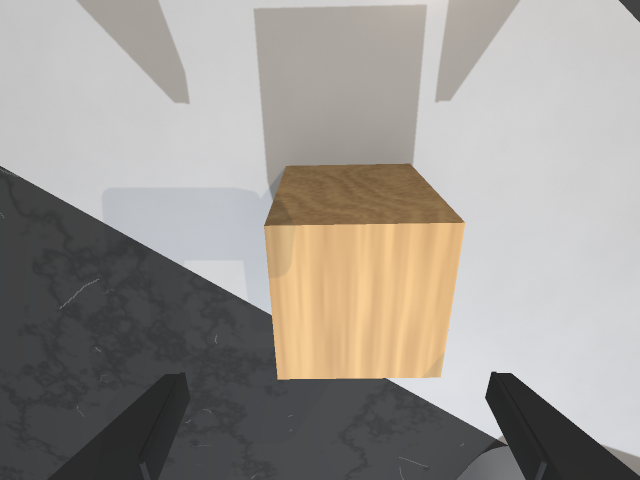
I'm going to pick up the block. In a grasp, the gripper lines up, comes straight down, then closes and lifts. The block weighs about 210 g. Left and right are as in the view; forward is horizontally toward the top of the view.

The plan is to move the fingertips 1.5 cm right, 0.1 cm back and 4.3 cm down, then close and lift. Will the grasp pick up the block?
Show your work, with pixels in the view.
Open fingertips: (255, 307) and (480, 307)
Their height above the table: 6.0 cm
Way in: clear.
The fingers overlap it by 2.1 cm from their tips.
Width at the pads: 6.4 cm
Once gripped, the pads press on it head-on.
Weight: about 210 g
Center of mass: (352, 257), 1.4 cm horizontally from the middle of where it's gripped
The pads can hold that.
Answer: Yes.
